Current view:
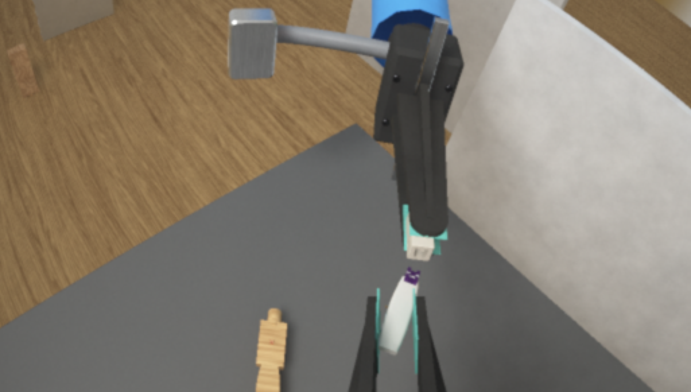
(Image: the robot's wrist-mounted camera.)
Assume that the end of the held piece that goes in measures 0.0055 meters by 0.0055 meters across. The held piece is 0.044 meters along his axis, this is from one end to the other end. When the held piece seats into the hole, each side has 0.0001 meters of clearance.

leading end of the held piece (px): (412, 273)
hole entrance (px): (420, 253)
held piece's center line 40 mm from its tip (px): (389, 342)
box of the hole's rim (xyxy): [413, 248, 428, 257]
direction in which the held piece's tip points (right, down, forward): [0.21, -0.41, 0.89]
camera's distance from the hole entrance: 20.8 cm

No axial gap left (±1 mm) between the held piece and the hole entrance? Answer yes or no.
no
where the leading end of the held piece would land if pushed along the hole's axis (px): (411, 249)

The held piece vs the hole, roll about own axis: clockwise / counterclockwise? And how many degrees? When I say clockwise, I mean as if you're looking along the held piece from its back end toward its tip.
Hard to tell from this view: somewhere between 16 degrees clockwise and 26 degrees counterclockwise. I'd look again from closer, or from another side.

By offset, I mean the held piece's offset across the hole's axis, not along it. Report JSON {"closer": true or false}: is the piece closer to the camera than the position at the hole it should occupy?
{"closer": true}

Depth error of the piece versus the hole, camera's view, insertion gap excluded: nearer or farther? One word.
nearer

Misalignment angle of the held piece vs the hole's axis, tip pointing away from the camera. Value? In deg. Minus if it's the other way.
14

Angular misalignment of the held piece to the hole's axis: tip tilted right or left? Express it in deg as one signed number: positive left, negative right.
-13

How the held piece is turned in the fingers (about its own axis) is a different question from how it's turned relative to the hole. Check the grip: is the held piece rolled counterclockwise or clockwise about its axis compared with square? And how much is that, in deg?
Can't tell exactly from this view: probably between 29 degrees clockwise and 13 degrees counterclockwise. A closer look or another angle would help.

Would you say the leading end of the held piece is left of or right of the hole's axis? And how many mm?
left, 3.8 mm

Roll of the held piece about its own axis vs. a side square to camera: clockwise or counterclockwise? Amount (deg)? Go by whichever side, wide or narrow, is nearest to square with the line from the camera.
Unclear from this view: probably between 14 degrees clockwise and 27 degrees counterclockwise. I'd look again from closer, or from another side.
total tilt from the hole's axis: 19 degrees
